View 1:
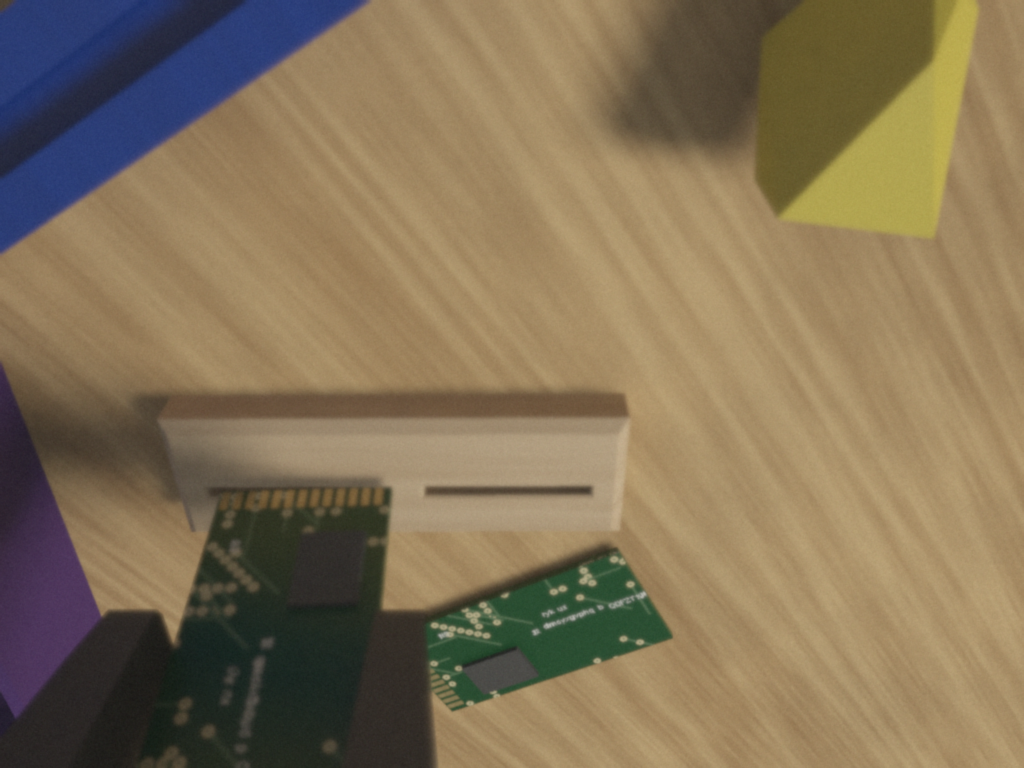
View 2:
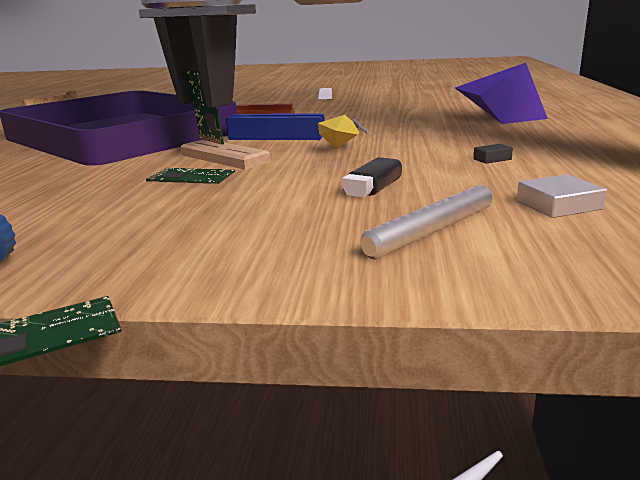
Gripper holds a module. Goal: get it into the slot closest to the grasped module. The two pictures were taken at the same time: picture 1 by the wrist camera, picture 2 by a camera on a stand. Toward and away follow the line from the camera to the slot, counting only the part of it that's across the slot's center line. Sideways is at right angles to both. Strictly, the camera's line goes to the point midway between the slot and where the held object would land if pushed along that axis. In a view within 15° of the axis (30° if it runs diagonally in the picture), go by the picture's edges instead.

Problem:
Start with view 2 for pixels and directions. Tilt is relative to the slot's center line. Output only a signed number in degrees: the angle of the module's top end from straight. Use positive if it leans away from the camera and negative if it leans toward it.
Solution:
-6
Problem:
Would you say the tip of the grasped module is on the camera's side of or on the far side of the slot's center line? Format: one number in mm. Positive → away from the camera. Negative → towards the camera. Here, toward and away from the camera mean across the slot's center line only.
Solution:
-2
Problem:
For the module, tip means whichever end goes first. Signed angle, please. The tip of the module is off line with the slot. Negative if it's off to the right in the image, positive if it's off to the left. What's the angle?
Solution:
-3°
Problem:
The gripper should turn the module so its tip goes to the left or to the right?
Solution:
So the tip goes to the left.
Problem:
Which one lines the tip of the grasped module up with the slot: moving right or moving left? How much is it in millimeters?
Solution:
Left, 4 mm
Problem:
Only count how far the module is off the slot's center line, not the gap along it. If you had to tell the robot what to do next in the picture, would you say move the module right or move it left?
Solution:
I'd say move it left.
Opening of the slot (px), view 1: [290, 493]
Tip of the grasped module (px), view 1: [307, 491]
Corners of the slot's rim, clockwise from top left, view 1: [205, 488], [373, 488], [375, 497], [208, 498]
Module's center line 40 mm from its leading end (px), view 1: [259, 731]
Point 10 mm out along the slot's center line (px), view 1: [276, 536]
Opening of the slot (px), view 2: [206, 144]
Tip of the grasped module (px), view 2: [211, 141]
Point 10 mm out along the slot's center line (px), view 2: [205, 131]
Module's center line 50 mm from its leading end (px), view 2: [199, 74]
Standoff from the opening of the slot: 2 mm
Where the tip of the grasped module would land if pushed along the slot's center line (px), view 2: [212, 144]
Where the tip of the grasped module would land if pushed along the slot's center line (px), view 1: [310, 481]
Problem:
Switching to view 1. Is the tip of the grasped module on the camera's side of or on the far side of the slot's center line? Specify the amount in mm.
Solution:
Camera's side, 4 mm
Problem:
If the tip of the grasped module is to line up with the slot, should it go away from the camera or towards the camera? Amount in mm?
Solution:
Away, 4 mm
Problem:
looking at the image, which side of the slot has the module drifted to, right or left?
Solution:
right
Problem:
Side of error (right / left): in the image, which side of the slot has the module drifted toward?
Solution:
Right
